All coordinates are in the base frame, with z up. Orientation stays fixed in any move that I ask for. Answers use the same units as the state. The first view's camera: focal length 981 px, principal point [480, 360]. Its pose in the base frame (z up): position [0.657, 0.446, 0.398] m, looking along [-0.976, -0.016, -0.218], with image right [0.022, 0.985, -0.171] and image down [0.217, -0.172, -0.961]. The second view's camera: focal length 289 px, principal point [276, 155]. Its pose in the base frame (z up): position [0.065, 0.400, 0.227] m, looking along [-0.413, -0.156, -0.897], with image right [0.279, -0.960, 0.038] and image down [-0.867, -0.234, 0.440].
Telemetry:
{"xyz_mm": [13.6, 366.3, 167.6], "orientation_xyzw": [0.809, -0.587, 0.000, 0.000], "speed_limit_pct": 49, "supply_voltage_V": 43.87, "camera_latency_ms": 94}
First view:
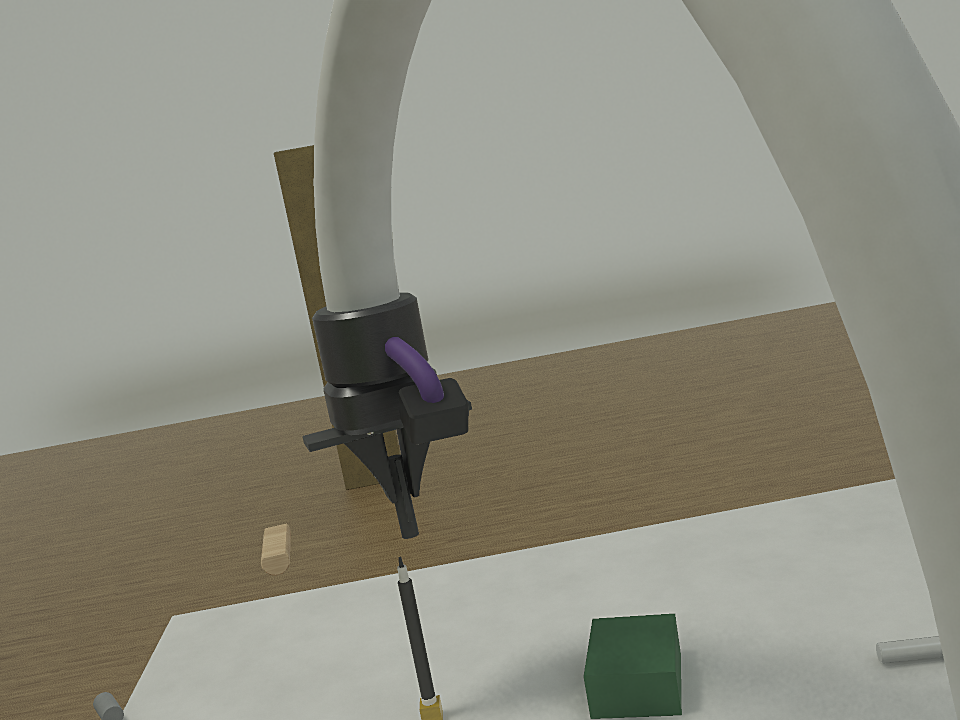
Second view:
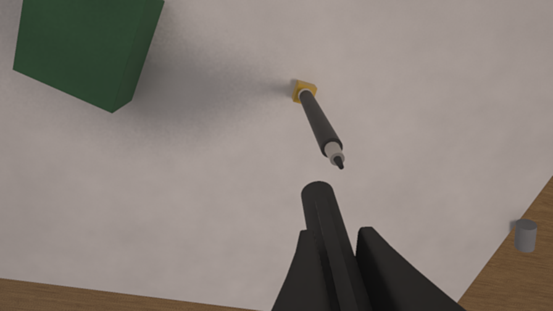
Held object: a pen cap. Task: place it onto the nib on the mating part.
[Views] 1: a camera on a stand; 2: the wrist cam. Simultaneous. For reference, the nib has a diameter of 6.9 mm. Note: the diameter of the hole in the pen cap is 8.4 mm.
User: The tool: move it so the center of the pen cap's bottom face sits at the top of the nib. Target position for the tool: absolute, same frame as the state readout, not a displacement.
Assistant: [21.3, 356.8, 156.5]
